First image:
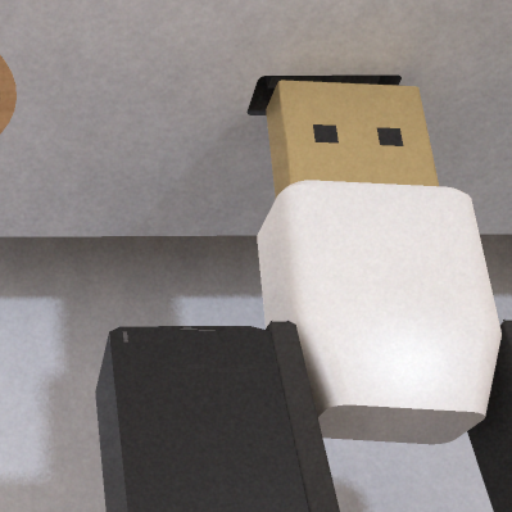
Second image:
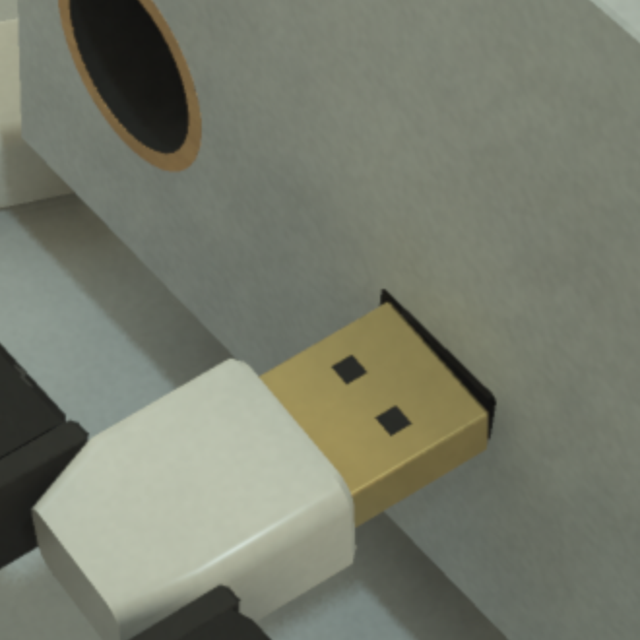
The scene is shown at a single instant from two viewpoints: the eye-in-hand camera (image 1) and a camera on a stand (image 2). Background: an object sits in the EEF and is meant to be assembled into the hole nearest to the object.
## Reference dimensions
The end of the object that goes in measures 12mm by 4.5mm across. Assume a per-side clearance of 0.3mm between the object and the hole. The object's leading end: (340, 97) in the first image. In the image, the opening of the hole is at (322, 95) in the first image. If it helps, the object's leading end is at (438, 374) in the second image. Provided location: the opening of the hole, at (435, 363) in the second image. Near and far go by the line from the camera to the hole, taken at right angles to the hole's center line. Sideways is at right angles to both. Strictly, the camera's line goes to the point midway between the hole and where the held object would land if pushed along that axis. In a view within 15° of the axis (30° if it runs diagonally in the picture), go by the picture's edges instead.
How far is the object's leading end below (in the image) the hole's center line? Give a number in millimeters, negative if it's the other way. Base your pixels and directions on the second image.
0.7

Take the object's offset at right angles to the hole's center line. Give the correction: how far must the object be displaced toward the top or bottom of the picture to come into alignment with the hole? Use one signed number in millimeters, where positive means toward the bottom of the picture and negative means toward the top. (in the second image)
-0.7 mm

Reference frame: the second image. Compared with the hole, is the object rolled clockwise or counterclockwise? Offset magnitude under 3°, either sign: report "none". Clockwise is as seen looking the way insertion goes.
none

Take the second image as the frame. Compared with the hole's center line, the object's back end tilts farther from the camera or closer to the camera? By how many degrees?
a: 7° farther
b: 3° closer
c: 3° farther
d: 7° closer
a

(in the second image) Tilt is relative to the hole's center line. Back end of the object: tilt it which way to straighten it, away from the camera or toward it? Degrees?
Toward the camera, 7°

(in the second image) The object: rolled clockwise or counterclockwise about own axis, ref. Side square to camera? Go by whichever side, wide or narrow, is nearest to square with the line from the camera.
Counterclockwise

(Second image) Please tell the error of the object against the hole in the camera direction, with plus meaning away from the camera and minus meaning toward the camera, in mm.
-1.1 mm

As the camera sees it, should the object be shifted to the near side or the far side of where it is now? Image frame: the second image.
the far side
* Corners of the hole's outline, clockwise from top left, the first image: (259, 75), (403, 74), (383, 115), (245, 115)
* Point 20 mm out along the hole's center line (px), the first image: (379, 284)
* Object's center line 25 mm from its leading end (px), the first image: (381, 362)
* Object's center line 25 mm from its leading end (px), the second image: (139, 550)
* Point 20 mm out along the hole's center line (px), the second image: (209, 498)
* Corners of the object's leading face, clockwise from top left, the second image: (388, 299), (490, 413), (489, 449), (389, 336)
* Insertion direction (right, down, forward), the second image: [0.81, -0.47, 0.36]
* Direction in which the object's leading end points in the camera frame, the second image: [0.84, -0.49, 0.24]
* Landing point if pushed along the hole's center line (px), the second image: (447, 369)
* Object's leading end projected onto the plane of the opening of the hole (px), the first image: (338, 91)

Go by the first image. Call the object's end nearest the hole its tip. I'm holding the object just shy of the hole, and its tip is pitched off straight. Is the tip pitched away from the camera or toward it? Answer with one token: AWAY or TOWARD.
TOWARD

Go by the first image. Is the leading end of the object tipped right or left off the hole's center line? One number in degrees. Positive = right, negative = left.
6

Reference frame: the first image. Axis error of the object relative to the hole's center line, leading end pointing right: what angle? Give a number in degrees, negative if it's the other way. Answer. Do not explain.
6
